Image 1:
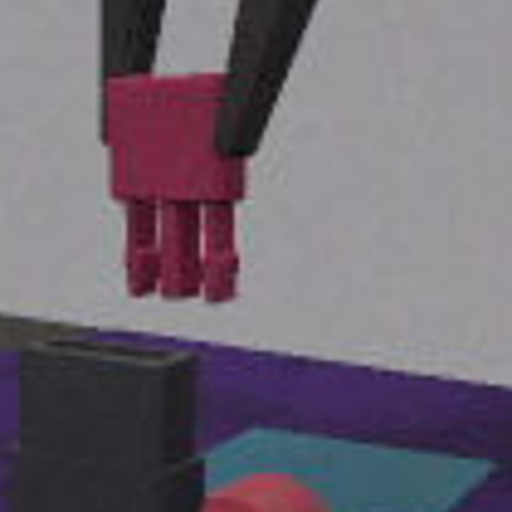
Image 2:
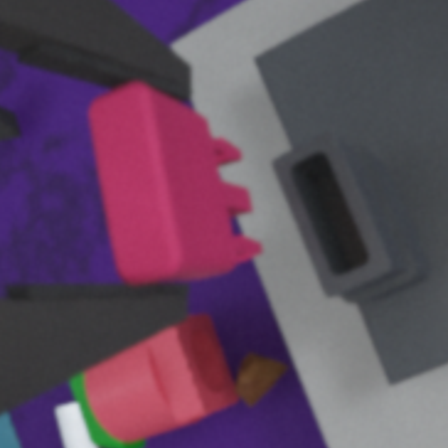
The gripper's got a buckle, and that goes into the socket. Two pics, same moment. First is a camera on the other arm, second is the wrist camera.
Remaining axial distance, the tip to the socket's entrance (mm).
8.7 mm
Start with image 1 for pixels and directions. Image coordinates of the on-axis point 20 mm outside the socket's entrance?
(111, 239)
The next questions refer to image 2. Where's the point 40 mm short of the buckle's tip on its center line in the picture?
(132, 181)
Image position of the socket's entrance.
(328, 213)
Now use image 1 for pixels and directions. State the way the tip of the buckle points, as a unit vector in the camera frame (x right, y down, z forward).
[0.04, 0.98, 0.20]
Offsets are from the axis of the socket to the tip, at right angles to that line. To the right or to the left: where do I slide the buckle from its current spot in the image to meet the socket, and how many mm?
To the left, 13.3 mm
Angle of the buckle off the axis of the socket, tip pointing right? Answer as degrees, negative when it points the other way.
4.5
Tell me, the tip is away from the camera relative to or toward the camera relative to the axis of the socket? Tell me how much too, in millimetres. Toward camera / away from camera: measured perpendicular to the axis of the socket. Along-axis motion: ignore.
away, 9.0 mm
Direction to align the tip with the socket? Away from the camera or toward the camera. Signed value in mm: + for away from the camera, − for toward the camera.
-9.0
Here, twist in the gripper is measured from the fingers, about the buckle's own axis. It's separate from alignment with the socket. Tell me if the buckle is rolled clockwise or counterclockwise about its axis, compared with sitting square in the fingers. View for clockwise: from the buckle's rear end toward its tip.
counterclockwise
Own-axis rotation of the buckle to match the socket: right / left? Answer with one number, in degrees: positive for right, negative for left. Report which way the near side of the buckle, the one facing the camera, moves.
10.5
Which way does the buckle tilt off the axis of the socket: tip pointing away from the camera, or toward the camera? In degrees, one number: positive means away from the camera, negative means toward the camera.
1.3
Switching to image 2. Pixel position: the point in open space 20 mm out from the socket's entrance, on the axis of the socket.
(295, 201)
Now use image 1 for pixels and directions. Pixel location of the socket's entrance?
(108, 349)
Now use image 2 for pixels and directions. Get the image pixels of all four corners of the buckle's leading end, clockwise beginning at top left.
(208, 158), (240, 148), (263, 253), (230, 261)
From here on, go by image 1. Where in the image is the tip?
(182, 297)
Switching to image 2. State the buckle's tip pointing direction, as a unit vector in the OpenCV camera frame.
[0.26, -0.03, 0.97]
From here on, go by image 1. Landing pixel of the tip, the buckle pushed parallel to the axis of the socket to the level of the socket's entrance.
(180, 343)
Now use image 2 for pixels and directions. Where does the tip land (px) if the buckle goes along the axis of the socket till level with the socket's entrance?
(253, 209)
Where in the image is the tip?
(235, 204)
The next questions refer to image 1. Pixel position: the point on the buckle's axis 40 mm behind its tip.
(172, 80)
